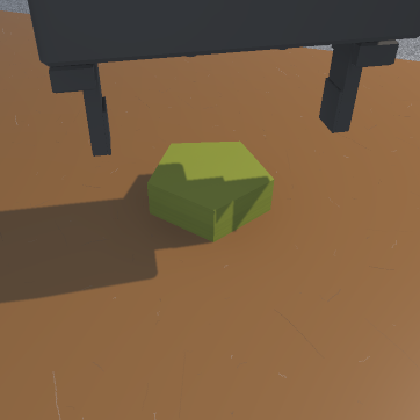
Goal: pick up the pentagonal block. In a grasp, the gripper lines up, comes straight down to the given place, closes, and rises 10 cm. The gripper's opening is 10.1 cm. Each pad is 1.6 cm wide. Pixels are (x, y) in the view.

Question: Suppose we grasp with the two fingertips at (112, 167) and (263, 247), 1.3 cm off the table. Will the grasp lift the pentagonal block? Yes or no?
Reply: Yes
